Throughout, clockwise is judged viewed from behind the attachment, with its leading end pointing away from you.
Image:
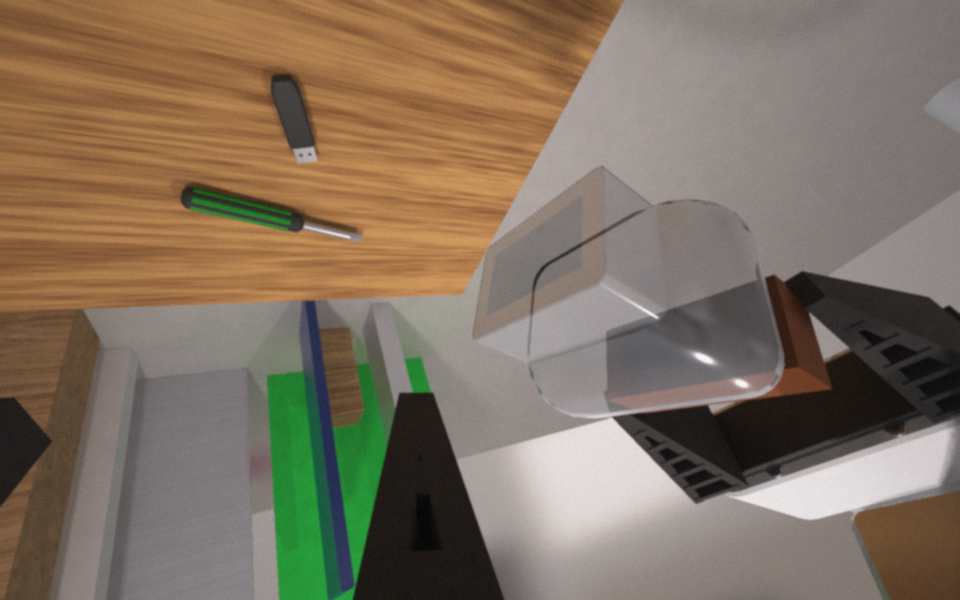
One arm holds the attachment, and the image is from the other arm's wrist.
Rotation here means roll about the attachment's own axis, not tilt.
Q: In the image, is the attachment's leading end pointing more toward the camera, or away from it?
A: Toward
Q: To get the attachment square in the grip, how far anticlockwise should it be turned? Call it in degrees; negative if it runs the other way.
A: -19
